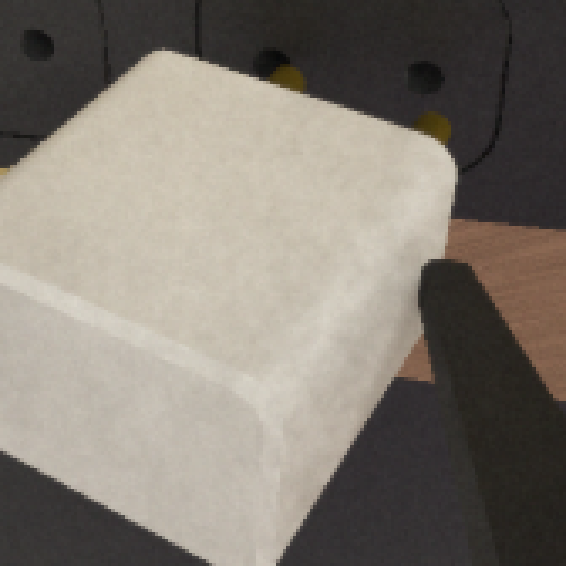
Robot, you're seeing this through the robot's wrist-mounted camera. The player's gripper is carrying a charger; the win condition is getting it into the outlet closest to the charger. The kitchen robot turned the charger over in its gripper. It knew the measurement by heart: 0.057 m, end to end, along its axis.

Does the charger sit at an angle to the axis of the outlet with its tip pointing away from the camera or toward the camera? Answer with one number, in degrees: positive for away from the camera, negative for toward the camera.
-3

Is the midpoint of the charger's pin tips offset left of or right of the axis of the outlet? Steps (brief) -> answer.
Tip at [361, 101], outlet at [346, 71]
Gap along the axis ≈ 6.2 mm
Pushed straight in, it lands at [367, 75]
Its miss has a component of 21.2 px right
Scale that way ≈ 8.08 px/mm
Offset = 21.2 / 8.08 = 2.6 mm
=> Right

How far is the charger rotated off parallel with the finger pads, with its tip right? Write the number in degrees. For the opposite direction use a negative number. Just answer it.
32

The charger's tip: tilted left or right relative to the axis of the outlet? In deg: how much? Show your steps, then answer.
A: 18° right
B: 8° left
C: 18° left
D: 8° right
Tip at [361, 101]
50 mm back along its center line: [128, 366]
If it were straight, that would be at [292, 412]
The difference has a component of 171.9 px left
At about 11.24 px/mm, that's 171.9 / 11.24 = 15.3 mm
Its back end leans asin(15.3 / 50) = 18° that way, so its tip points right
=> A

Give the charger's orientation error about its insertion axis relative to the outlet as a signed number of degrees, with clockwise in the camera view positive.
3°

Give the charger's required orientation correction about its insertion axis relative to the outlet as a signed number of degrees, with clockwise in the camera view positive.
-3°

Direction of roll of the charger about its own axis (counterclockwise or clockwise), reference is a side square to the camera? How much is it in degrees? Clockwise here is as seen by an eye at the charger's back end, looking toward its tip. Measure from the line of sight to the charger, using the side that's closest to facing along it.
Counterclockwise, 29°

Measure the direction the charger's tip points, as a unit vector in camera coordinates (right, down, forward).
[0.53, -0.51, 0.68]

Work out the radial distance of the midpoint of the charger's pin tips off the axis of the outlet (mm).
2.6 mm
